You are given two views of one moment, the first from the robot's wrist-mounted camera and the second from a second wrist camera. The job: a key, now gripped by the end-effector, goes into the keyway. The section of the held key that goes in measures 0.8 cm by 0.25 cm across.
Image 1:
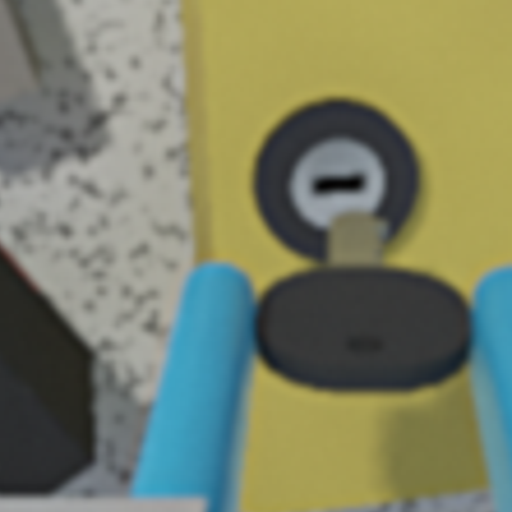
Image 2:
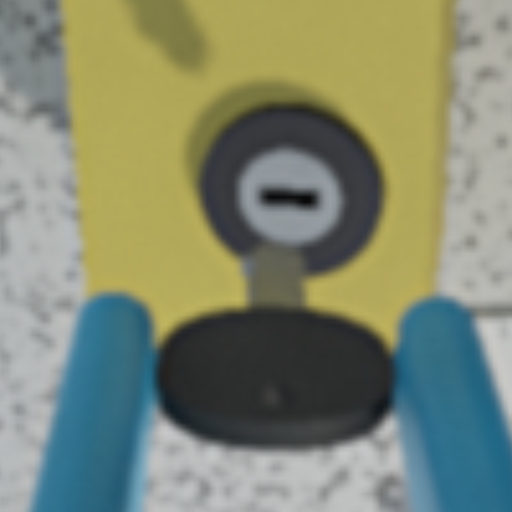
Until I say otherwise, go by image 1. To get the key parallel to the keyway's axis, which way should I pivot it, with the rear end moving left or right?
Right
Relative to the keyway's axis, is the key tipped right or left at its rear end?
Left
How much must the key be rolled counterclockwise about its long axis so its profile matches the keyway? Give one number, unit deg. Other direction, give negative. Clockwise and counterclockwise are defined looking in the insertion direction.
1
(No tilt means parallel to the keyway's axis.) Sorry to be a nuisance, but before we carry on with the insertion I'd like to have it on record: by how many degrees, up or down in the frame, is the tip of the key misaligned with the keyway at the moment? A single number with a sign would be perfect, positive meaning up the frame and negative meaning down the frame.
+5°
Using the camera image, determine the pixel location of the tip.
[358, 216]
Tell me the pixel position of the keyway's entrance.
[338, 184]
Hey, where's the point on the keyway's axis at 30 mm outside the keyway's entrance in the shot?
[383, 252]
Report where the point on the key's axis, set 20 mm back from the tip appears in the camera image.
[361, 280]
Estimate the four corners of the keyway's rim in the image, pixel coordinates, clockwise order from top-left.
[310, 177], [365, 172], [365, 192], [310, 196]
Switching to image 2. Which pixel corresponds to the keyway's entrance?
[289, 197]
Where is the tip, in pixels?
[270, 252]
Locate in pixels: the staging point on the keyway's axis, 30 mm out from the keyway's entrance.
[247, 309]
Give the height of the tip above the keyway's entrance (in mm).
15.5
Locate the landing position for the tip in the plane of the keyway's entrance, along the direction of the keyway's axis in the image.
[290, 198]
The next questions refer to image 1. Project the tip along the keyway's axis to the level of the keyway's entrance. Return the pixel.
[337, 184]
